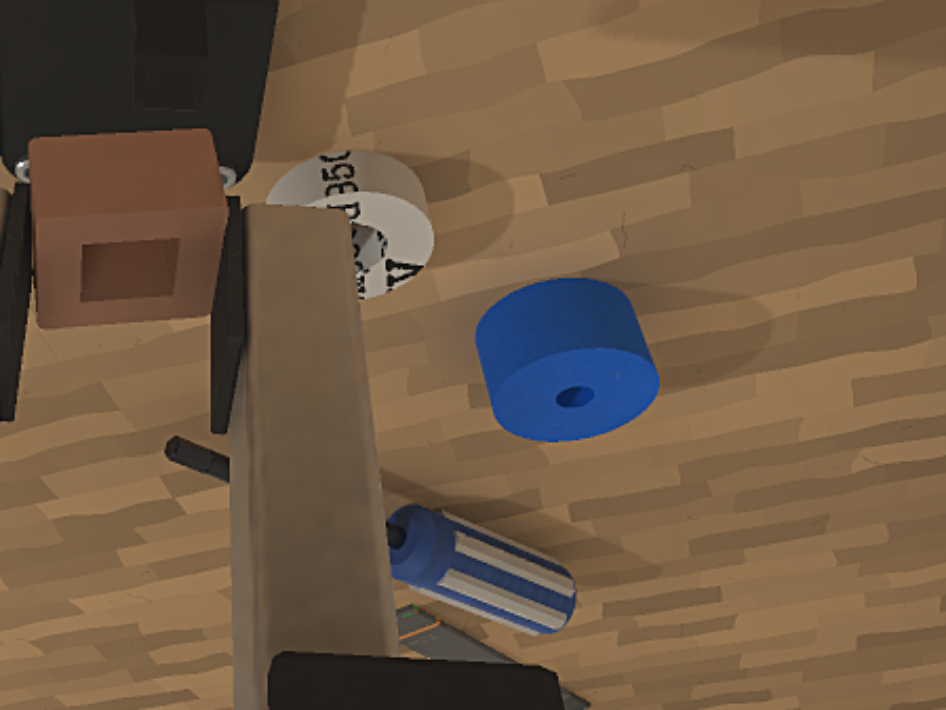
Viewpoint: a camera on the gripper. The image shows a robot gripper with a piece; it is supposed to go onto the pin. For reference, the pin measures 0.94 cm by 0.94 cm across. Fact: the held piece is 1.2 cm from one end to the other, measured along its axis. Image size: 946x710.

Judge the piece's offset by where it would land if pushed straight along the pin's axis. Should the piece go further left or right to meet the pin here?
right

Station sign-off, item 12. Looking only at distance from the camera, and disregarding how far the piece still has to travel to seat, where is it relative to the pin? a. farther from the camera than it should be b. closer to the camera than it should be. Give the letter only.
b

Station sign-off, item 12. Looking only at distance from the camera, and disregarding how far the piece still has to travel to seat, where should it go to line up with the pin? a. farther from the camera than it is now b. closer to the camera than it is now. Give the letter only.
a

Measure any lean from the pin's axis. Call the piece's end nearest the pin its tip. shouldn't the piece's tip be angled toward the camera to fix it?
no

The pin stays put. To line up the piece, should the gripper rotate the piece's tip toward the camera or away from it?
Rotate the tip 4° away from the camera.

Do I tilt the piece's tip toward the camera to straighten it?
No.

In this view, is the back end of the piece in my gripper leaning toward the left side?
No

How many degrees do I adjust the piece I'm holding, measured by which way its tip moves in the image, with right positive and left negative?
7°
